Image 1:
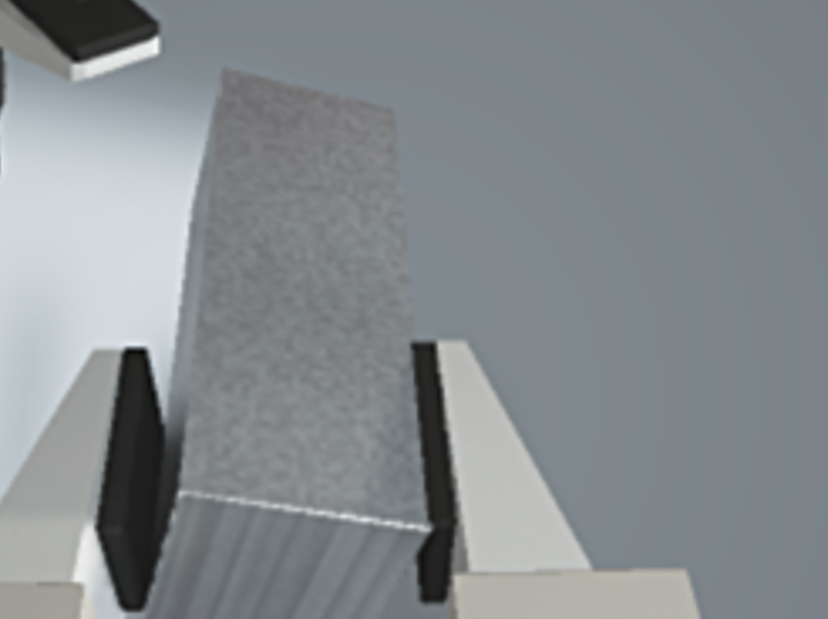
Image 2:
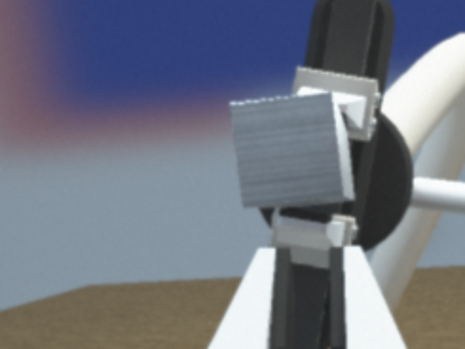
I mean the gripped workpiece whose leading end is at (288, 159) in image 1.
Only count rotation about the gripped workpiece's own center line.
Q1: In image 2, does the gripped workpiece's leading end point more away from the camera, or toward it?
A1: Toward
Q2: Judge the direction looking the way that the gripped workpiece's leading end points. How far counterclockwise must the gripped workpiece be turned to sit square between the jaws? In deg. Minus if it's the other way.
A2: 16
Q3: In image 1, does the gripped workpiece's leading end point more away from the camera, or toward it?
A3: Away
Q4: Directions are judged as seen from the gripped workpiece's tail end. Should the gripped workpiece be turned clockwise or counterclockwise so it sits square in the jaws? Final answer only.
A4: Counterclockwise
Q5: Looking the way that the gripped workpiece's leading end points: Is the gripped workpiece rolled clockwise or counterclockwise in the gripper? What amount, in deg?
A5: Clockwise, 16°
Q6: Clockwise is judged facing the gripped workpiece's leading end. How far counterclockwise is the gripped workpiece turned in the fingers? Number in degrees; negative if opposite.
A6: 16
